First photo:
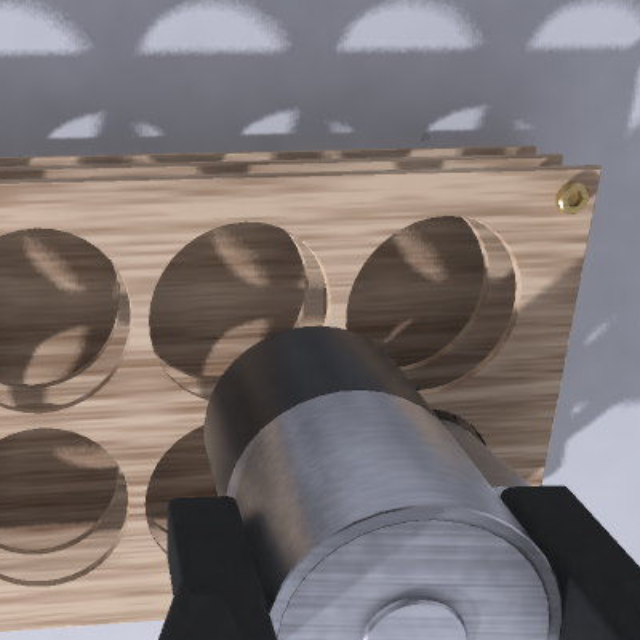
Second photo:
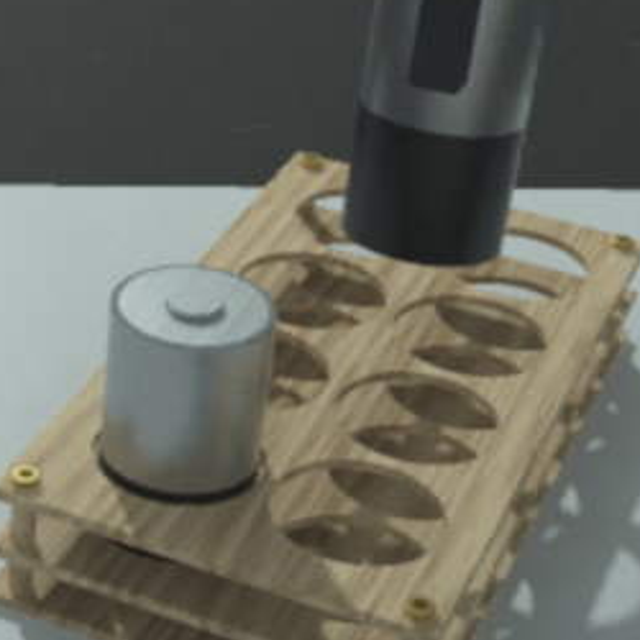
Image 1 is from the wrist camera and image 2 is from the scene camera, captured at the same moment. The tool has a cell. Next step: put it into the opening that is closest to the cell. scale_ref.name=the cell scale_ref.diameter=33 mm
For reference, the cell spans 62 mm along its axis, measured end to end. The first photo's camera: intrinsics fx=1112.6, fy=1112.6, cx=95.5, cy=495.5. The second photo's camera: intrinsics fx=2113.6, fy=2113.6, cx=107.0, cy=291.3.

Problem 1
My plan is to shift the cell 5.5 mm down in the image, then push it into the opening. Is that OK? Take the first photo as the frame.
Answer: Not yet. That move goes the wrong way. Swing the cell's rear end 7° right, pivoting on its tip. Move the cell 5.5 mm up in the image. Then slide it straight in.
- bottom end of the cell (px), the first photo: (307, 425)
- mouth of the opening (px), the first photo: (240, 316)
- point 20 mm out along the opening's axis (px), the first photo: (269, 348)
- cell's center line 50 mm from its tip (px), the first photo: (387, 588)
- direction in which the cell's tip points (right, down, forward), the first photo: [-0.02, -0.44, 0.90]
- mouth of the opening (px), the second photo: (418, 416)
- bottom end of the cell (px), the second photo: (420, 236)
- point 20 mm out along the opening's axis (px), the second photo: (431, 336)
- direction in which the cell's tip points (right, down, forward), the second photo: [-0.10, 0.91, 0.41]
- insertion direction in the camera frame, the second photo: [-0.06, 0.86, 0.51]
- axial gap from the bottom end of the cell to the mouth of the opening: 42.5 mm
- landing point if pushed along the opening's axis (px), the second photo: (393, 409)
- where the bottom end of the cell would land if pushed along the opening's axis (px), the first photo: (240, 343)
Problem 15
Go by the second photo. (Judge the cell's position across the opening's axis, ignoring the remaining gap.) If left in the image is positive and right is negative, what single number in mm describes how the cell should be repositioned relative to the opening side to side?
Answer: -5.4 mm
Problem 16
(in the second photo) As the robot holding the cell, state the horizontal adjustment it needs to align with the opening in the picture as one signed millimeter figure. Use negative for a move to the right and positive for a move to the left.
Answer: -5.4 mm
